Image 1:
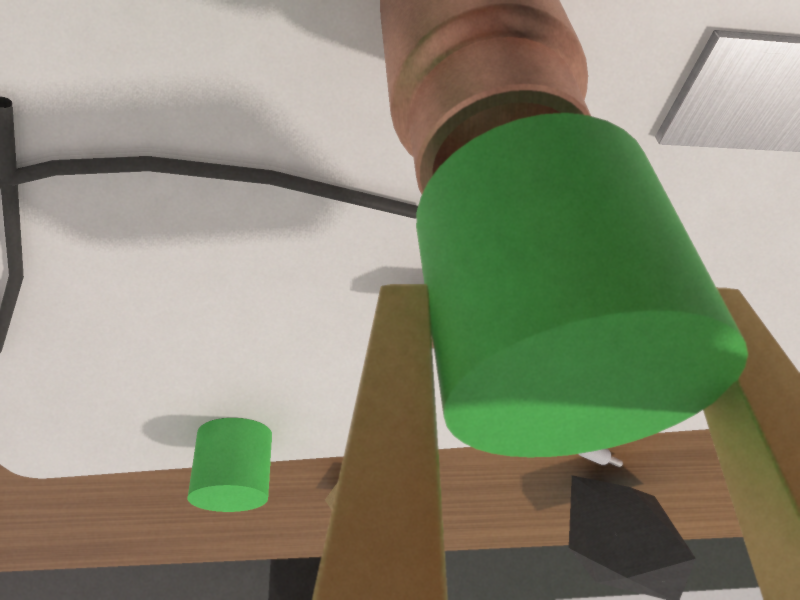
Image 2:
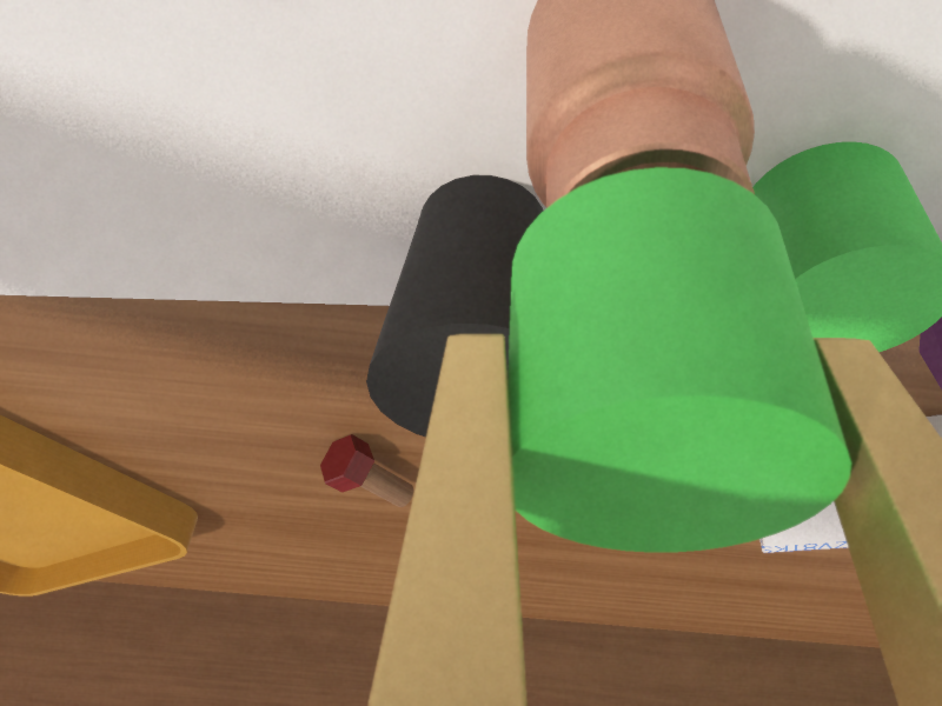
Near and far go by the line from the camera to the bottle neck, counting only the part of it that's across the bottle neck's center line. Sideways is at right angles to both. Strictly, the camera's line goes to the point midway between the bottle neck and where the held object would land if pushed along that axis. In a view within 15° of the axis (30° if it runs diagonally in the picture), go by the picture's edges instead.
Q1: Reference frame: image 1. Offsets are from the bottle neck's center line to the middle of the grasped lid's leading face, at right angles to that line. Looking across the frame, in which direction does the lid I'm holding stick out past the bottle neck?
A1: To the right.
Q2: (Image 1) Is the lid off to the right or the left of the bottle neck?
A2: It's off to the right.
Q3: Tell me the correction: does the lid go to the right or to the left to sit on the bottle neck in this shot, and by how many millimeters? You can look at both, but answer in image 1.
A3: To the left, 2 millimeters
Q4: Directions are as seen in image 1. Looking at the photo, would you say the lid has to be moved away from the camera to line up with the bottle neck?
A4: No
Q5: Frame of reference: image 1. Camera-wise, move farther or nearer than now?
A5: Nearer
